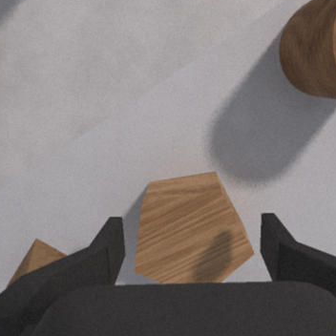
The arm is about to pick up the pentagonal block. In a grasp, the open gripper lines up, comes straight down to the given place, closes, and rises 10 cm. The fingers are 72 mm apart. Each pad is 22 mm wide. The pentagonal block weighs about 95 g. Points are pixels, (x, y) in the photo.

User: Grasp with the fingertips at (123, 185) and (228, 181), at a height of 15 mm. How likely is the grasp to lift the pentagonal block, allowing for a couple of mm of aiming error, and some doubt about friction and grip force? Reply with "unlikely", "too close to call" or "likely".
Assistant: too close to call
